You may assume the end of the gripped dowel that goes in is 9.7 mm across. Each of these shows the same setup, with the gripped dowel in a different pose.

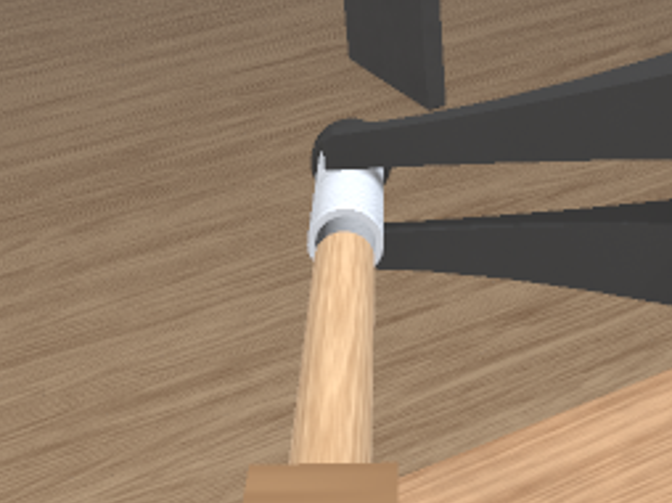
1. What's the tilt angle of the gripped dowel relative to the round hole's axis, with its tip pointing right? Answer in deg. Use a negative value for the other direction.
0.0

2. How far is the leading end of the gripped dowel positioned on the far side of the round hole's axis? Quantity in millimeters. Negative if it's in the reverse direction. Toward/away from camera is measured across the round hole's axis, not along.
0.0
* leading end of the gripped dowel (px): (344, 259)
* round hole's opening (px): (345, 244)
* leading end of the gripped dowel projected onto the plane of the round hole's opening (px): (345, 244)

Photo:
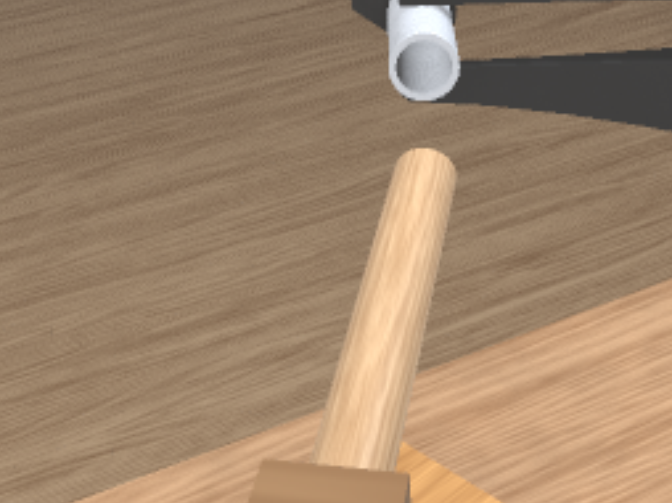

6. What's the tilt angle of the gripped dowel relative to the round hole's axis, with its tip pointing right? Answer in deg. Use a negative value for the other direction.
10.4

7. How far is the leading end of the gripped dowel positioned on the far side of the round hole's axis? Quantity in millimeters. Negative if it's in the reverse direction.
6.8
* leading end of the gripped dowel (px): (425, 174)
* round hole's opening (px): (424, 67)
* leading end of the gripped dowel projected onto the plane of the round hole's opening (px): (419, 104)

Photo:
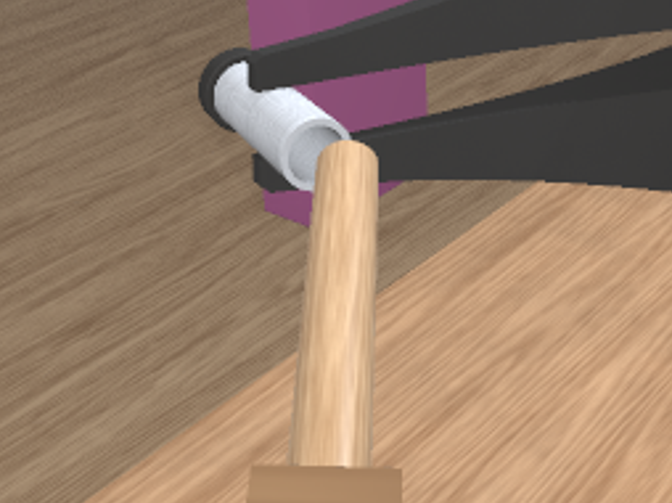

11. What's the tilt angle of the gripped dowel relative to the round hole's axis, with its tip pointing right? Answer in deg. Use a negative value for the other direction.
24.2

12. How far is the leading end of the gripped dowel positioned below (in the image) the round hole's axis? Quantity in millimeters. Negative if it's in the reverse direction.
-1.8
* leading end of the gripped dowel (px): (347, 166)
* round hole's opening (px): (317, 154)
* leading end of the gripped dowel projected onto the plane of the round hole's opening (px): (319, 143)

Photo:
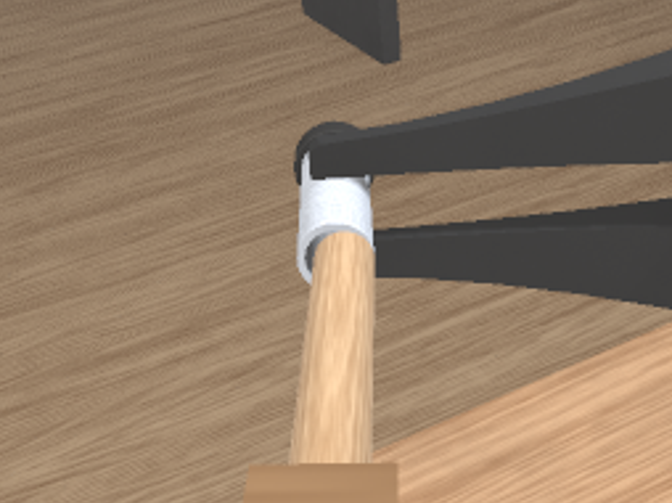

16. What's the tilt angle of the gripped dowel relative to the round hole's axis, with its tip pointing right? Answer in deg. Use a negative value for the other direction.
2.2

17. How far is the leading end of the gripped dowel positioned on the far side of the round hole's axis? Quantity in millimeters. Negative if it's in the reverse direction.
-0.9
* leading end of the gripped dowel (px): (344, 259)
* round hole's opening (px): (335, 258)
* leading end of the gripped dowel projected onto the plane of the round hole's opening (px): (344, 253)

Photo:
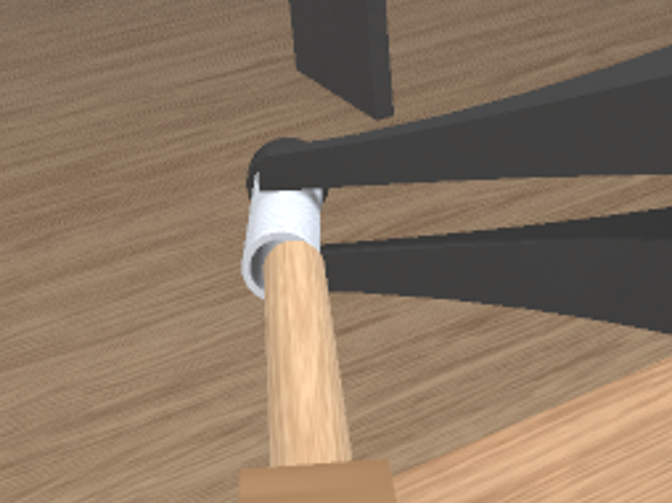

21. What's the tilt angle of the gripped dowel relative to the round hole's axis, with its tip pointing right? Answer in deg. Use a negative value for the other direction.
-3.5

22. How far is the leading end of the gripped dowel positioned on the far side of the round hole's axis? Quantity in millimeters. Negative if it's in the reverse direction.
-0.3
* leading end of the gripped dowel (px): (294, 268)
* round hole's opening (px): (280, 268)
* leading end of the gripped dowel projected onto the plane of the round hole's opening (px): (294, 267)

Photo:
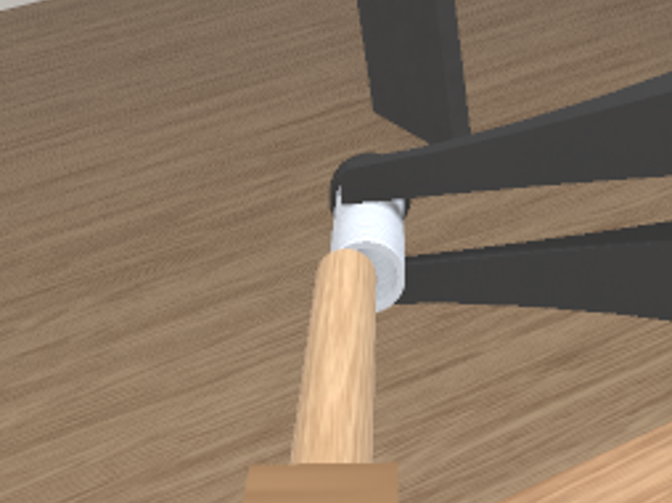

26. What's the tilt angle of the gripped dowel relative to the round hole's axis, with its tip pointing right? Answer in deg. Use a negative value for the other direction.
0.0
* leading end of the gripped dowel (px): (346, 277)
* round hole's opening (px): (366, 277)
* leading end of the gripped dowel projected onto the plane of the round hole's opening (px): (346, 276)

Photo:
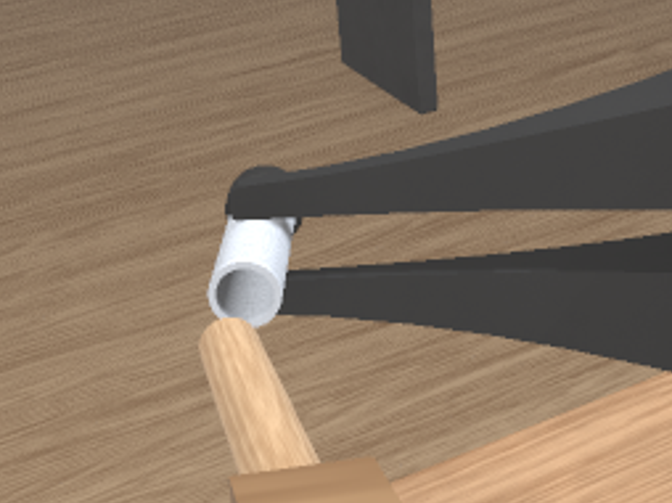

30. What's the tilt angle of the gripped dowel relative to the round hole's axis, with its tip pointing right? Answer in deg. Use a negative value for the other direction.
-10.9

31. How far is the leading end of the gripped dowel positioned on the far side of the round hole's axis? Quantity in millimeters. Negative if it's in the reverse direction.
3.0
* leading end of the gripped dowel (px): (229, 346)
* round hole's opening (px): (244, 295)
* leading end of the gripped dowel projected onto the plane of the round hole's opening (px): (237, 310)

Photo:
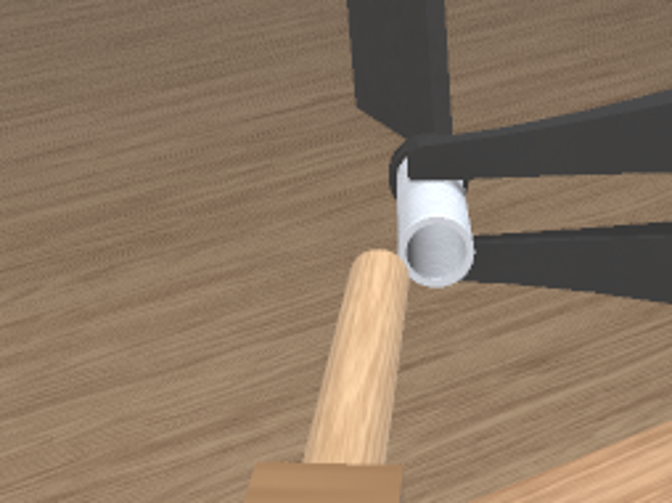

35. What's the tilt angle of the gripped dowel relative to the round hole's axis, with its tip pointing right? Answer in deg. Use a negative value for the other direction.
4.1

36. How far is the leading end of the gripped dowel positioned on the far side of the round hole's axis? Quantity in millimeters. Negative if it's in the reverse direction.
1.2
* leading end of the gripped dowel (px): (379, 277)
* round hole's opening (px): (436, 252)
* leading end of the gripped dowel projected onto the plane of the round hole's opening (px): (379, 261)
